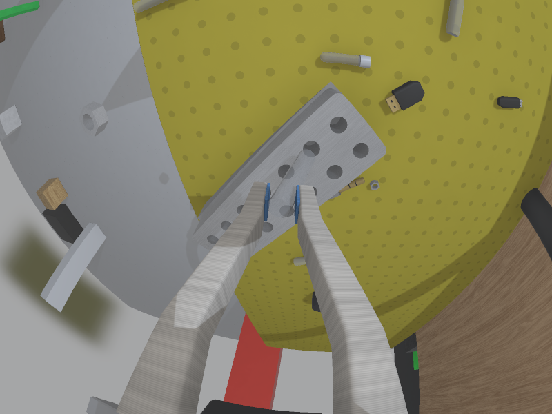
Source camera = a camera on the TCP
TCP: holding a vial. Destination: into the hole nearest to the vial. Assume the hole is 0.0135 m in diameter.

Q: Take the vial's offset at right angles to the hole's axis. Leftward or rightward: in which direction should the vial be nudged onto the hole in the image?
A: Rightward
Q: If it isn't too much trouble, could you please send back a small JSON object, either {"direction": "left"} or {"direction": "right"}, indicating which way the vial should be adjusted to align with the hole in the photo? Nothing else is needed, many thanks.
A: {"direction": "right"}
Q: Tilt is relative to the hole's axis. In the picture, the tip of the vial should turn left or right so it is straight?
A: left
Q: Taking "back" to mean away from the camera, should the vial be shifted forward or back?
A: back
